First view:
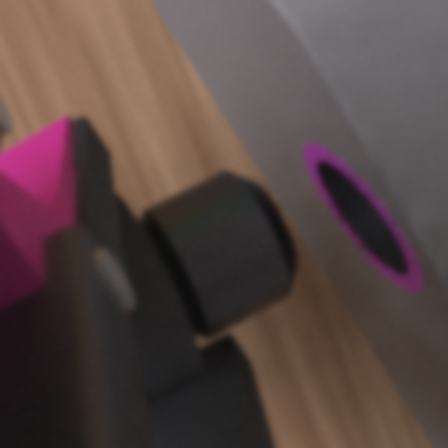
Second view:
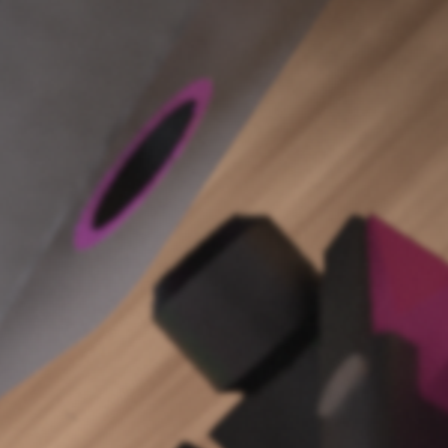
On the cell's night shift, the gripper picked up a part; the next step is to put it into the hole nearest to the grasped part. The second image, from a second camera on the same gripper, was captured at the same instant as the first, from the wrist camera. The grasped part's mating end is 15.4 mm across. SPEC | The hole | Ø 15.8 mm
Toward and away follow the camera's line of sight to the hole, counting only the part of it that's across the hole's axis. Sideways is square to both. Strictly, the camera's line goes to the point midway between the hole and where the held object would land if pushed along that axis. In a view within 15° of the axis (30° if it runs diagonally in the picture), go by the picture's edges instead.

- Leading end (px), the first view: (273, 225)
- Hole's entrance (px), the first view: (362, 218)
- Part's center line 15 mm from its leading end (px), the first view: (146, 288)
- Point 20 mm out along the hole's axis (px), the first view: (212, 332)
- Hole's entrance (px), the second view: (144, 165)
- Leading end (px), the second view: (194, 249)
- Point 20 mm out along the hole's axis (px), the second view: (312, 296)
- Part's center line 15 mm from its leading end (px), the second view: (299, 365)
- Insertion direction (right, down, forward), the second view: [-0.79, -0.59, 0.15]
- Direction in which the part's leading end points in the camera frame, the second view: [-0.67, -0.73, 0.10]
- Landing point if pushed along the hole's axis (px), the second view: (129, 198)
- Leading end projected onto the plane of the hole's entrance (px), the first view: (332, 179)
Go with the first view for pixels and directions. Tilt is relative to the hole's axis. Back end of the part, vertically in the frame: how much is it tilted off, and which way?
9.8°, up
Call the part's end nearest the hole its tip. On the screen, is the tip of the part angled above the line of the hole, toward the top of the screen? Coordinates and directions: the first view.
No
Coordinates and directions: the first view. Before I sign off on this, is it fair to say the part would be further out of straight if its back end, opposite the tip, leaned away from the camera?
No
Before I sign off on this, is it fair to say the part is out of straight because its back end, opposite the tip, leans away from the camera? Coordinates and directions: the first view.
No
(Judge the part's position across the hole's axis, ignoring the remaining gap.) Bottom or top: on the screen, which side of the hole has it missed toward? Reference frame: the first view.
top
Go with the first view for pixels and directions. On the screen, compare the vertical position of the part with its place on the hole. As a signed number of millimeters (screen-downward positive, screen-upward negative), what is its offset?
-5.3 mm
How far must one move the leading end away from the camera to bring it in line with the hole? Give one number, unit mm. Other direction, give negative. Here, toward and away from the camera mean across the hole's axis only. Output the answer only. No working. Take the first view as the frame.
-0.1
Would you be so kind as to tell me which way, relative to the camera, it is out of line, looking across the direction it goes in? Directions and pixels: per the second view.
Away from the camera
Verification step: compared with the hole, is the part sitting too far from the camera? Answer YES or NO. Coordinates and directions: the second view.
YES
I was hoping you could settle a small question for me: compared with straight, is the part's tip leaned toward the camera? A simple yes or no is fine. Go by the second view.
Yes
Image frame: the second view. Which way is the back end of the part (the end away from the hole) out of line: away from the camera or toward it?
Away from the camera
